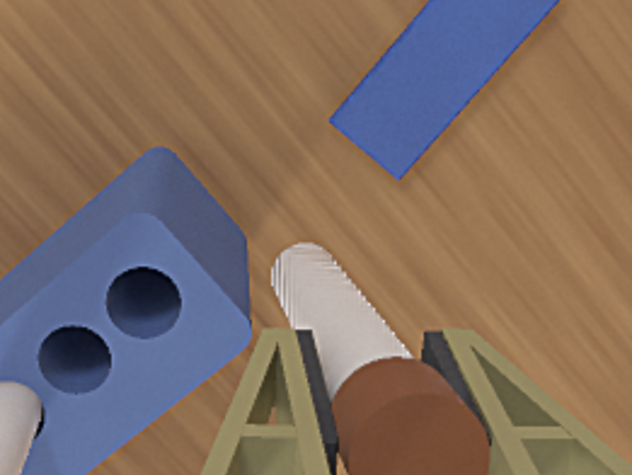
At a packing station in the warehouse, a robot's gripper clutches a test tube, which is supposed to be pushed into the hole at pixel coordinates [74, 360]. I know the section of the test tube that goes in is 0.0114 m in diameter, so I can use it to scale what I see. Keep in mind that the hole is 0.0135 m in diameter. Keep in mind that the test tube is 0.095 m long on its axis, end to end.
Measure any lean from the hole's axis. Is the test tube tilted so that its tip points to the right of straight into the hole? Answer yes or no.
no
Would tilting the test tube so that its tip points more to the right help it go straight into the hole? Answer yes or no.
yes
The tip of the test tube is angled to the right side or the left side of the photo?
It is angled to the left side.
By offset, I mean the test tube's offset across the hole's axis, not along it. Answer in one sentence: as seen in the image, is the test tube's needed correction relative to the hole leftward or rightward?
Its needed correction is leftward.
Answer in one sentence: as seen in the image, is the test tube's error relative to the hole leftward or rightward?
Its error is rightward.
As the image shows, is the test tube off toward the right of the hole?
Yes
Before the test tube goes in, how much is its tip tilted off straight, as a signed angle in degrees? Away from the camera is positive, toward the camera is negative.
+7°
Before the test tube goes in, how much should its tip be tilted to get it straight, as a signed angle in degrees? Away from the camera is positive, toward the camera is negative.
-7°
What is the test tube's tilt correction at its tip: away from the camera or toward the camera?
The tip needs 7° toward the camera.
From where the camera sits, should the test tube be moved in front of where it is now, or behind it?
behind
